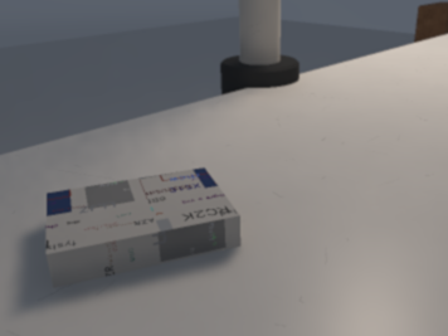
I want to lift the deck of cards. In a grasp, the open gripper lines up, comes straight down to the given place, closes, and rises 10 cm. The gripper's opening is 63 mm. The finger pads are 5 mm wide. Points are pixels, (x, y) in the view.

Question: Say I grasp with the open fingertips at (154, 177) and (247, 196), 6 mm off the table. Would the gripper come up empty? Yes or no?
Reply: Yes
